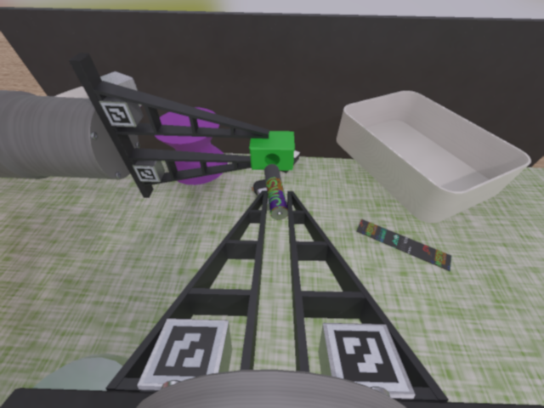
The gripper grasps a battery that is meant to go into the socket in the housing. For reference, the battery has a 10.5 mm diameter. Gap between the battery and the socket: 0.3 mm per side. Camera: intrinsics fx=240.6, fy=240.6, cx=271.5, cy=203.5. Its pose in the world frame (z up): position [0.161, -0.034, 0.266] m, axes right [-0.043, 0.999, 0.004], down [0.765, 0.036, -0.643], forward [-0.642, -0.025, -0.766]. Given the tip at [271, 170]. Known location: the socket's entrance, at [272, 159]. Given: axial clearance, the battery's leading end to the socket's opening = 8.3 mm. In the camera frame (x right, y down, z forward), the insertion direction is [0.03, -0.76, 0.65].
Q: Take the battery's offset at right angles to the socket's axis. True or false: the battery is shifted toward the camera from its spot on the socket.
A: False
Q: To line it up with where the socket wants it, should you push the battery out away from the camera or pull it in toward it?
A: Pull in
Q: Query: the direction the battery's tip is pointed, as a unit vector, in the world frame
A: [-0.98, -0.15, -0.14]
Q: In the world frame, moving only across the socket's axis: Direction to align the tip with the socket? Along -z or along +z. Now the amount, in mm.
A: 2.6 mm +z
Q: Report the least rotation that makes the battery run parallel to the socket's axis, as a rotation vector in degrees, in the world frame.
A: [0, 7, -8]
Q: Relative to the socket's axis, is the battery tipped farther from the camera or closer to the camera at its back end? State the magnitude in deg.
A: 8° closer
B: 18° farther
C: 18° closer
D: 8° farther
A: A
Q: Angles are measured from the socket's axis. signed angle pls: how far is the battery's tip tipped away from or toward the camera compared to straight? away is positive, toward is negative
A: +8°
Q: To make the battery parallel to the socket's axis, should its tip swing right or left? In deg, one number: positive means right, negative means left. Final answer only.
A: 7
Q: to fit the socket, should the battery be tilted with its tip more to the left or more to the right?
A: right
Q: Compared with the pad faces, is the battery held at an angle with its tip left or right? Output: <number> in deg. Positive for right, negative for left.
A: -8
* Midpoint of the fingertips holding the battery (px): [277, 194]
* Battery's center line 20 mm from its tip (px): [274, 187]
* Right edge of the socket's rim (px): [280, 160]
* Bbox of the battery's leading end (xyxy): [264, 164, 278, 176]
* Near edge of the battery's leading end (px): [271, 164]
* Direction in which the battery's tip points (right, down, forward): [-0.11, -0.66, 0.74]
